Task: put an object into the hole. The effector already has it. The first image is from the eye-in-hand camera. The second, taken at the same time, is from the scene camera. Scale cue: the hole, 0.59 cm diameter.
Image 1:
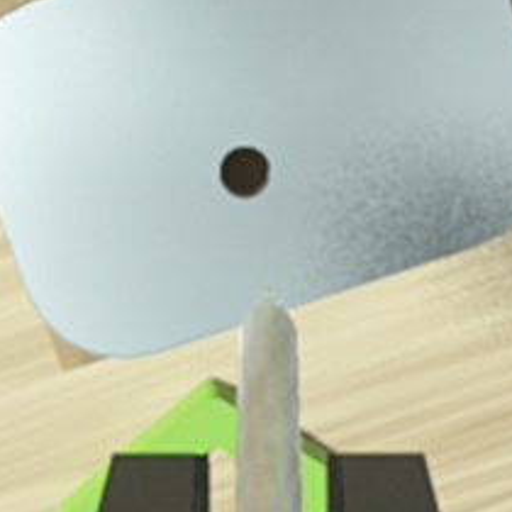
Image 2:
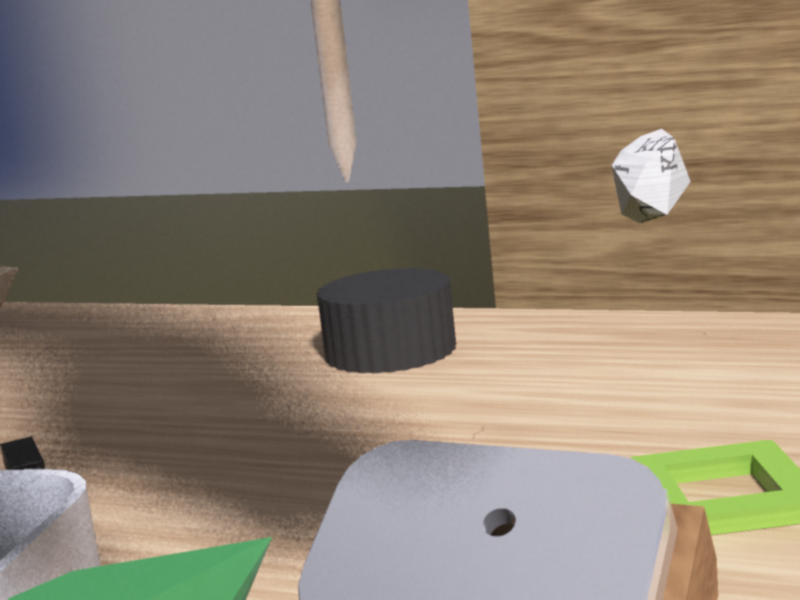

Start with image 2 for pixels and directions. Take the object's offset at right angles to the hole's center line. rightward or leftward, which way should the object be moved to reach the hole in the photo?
rightward

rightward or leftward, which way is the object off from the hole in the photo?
leftward

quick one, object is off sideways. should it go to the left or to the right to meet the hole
to the right

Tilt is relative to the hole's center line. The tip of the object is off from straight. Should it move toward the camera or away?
away

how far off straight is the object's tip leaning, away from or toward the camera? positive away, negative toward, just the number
-9°

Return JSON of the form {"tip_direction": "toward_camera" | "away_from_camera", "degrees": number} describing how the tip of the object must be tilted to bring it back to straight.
{"tip_direction": "away_from_camera", "degrees": 9}

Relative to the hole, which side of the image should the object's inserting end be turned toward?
Right

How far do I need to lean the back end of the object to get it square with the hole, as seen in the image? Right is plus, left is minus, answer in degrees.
-15°

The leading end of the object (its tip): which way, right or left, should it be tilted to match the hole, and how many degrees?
Right, 15°
